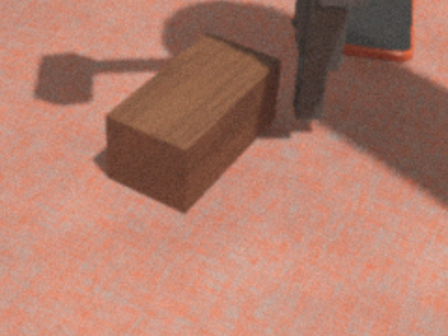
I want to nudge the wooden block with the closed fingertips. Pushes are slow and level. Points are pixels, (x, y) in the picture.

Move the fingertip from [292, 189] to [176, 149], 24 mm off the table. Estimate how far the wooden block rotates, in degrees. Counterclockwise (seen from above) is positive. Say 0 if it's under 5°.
-23
